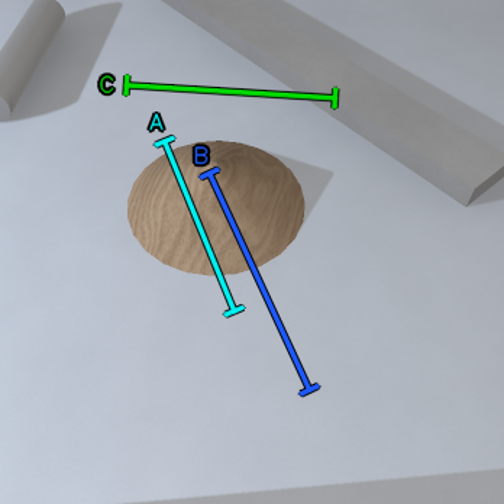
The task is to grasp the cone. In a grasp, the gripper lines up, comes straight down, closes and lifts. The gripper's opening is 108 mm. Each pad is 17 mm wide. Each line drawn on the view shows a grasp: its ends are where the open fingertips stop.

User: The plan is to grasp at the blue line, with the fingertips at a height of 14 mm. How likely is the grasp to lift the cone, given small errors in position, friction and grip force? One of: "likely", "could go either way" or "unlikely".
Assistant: unlikely
